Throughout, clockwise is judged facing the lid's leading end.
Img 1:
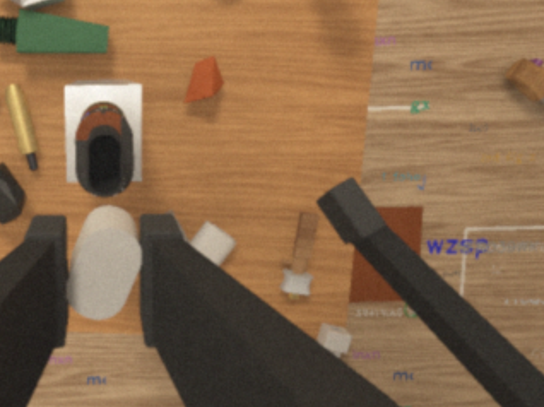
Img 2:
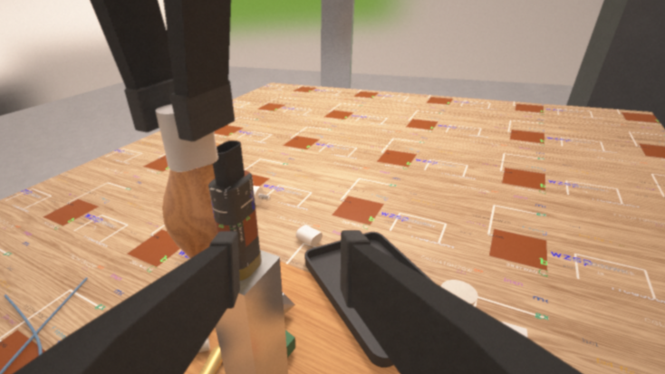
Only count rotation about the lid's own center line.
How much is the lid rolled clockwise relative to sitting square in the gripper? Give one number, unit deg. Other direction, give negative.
-23
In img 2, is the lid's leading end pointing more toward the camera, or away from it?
Away
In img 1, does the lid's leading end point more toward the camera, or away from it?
Away
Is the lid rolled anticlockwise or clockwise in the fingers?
Anticlockwise
